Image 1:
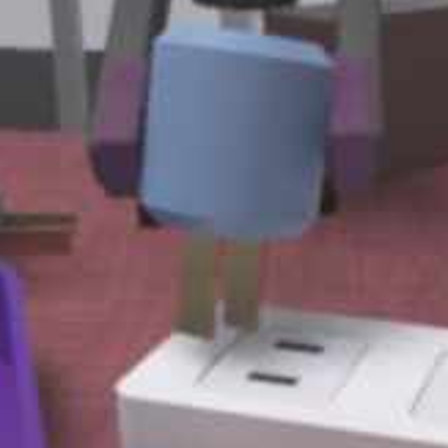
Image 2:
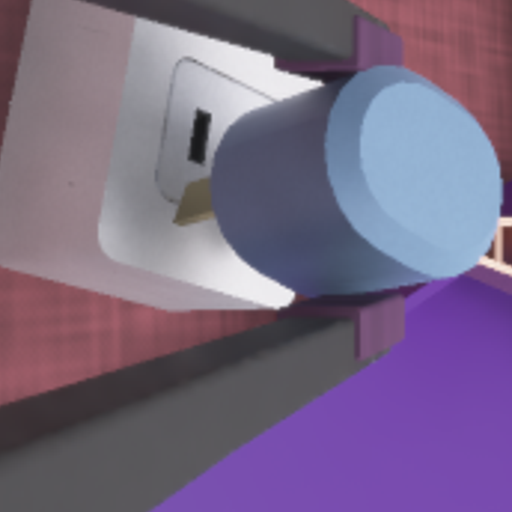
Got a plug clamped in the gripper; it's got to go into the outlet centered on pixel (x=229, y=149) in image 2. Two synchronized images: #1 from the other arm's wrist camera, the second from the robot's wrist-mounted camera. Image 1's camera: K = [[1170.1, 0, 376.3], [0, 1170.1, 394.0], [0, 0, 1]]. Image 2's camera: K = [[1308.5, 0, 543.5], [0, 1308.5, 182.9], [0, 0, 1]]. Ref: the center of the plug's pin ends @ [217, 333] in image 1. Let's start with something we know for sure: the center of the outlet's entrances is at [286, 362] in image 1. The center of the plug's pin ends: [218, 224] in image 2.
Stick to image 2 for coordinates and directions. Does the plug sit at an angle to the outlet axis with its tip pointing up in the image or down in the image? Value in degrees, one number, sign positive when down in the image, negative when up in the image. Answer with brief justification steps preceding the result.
Tip at [218, 224]
30 mm back along its center line: [350, 189]
If it were straight, that would be at [383, 213]
The difference has a component of 27.4 px up in the image
At about 7.53 px/mm, that's 27.4 / 7.53 = 3.6 mm
Its back end leans asin(3.6 / 30) = 7° that way, so its tip points down in the image
Answer: 7
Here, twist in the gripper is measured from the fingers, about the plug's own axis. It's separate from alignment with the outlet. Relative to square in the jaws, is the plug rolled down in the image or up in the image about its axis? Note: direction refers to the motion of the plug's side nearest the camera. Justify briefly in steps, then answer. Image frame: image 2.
Across its tip, its midline runs from [211, 243] to [224, 205]
Square in the fingers, that would run from [220, 245] to [216, 203]
So it's rolled about 27° up in the image
Answer: Up
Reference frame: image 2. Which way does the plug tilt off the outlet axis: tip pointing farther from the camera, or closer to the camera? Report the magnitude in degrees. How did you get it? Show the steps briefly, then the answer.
Tip at [218, 224]
30 mm back along its center line: [350, 189]
If it were straight, that would be at [383, 213]
The difference has a component of 26.3 px closer to the camera
At about 4.65 px/mm, that's 26.3 / 4.65 = 5.7 mm
Its back end leans asin(5.7 / 30) = 11° that way, so its tip points farther from the camera
Answer: 11 deg farther
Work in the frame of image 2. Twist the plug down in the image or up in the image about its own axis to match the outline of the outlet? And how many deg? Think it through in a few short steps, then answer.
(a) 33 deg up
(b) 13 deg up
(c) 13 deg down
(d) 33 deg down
Across its tip, its midline runs from [211, 243] to [224, 205]
Matched to the outlet, that would run from [215, 245] to [220, 203]
So it's rolled about 13° up in the image
Answer: c
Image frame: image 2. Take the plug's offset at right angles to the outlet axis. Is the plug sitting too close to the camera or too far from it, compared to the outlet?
Too close
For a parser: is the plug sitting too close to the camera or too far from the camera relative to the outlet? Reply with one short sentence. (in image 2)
It is too close to the camera.
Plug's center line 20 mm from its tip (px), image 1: [230, 208]
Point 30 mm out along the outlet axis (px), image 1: [285, 175]
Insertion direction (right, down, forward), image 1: [-0.03, 0.90, 0.43]
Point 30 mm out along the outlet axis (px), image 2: [390, 132]
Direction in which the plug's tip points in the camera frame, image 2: [-0.74, 0.17, 0.65]
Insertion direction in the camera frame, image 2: [-0.86, 0.06, 0.50]
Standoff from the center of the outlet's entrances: 2.4 mm
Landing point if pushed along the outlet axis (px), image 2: [206, 225]
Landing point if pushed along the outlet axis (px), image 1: [218, 346]
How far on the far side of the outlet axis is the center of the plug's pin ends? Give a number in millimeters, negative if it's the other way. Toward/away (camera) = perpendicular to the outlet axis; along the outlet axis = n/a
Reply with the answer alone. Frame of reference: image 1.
6.7
